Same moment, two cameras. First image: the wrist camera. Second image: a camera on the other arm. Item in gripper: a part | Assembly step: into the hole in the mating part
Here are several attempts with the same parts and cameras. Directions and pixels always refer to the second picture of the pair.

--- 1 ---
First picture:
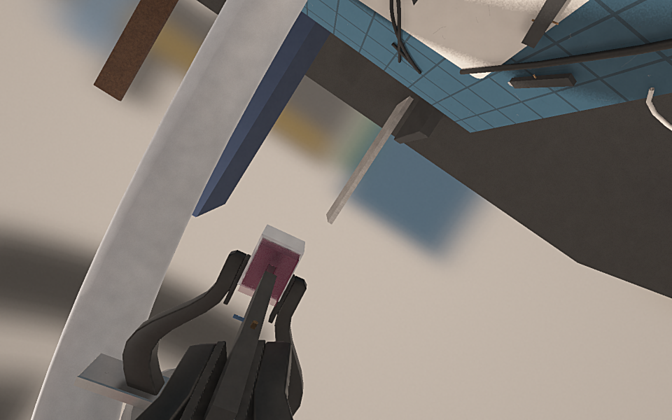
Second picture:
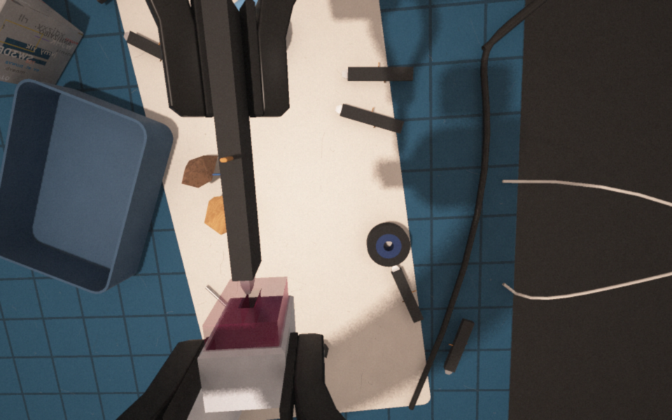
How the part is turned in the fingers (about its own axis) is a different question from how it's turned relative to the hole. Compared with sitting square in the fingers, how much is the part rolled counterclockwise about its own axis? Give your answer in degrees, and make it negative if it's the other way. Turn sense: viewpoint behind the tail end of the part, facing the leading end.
-26

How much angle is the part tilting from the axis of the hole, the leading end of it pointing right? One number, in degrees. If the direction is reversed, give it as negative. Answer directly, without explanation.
0

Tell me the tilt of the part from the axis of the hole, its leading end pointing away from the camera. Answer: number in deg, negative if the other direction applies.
0
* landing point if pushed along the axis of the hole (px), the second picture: [250, 298]
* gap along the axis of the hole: 2.4 mm

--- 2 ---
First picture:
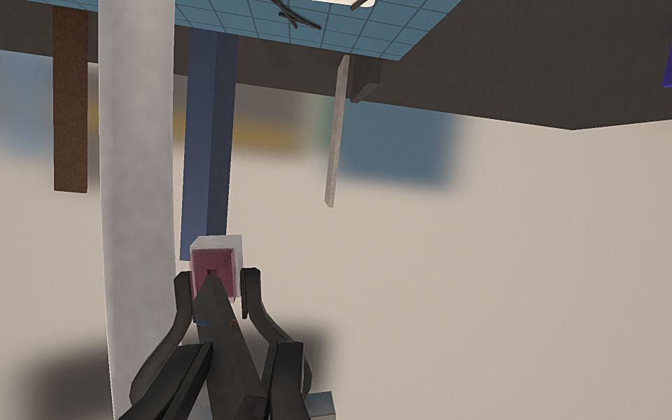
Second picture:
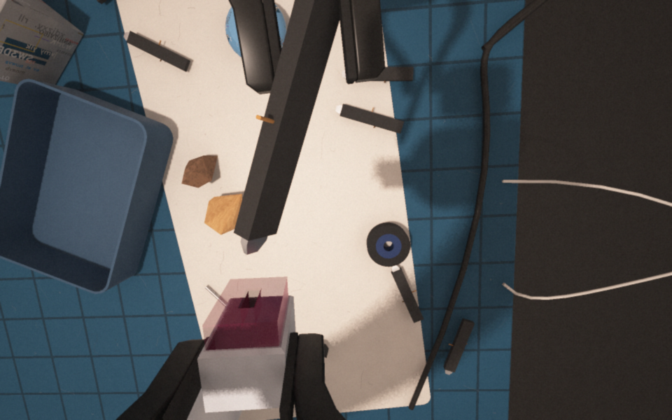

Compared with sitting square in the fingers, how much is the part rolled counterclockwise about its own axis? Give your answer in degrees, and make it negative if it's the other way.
-30

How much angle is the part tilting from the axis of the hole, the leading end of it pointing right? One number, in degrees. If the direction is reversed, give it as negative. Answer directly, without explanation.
-19
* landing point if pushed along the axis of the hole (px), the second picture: [254, 290]
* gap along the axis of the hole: 11.4 mm

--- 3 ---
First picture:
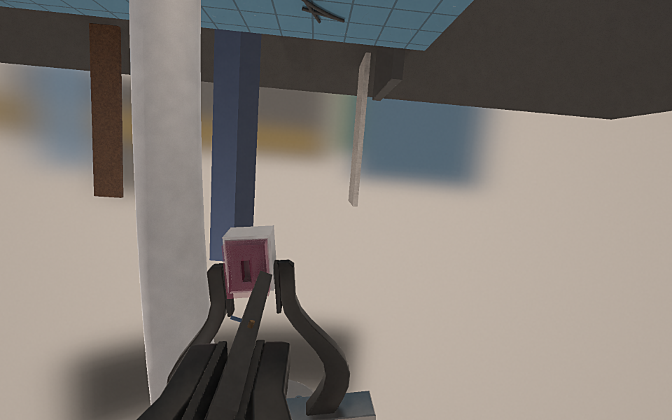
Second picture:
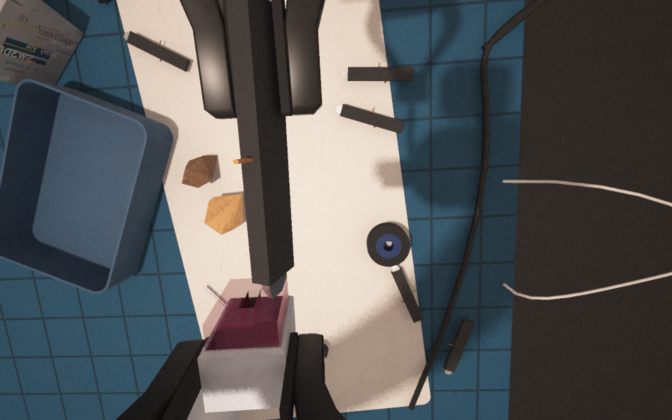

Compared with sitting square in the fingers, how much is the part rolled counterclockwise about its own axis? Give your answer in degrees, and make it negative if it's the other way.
-23

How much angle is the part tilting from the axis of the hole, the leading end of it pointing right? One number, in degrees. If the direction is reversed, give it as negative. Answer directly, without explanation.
0

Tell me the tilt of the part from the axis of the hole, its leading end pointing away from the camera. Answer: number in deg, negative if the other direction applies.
0
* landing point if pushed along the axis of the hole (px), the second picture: [276, 301]
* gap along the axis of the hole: 2.1 mm

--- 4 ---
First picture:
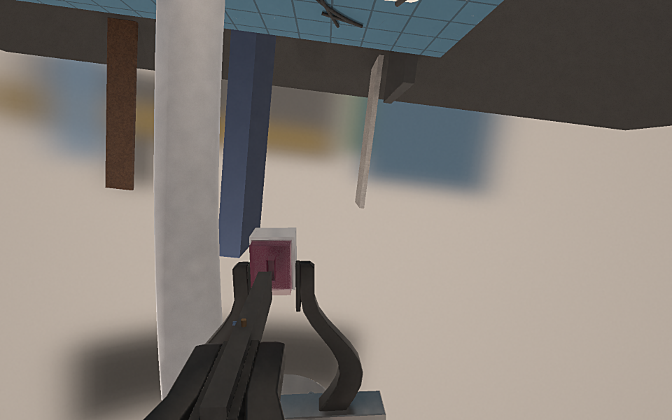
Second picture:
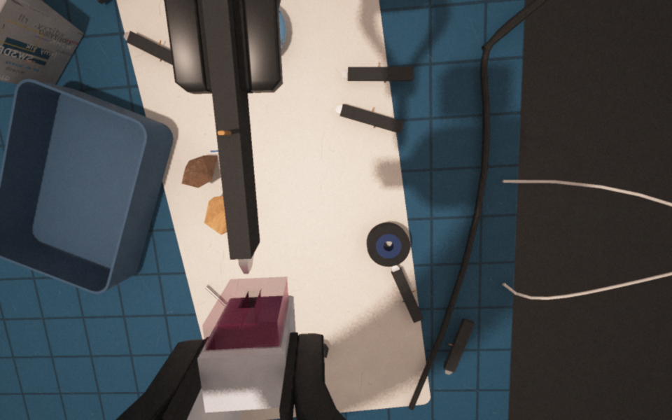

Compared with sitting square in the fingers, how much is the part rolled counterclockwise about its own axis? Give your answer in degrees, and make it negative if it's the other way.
0

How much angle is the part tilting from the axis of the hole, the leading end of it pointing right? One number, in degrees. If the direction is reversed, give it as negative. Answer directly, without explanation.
0

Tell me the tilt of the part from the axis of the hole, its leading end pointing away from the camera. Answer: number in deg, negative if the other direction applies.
0
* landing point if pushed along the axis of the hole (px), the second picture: [250, 297]
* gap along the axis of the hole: 7.9 mm
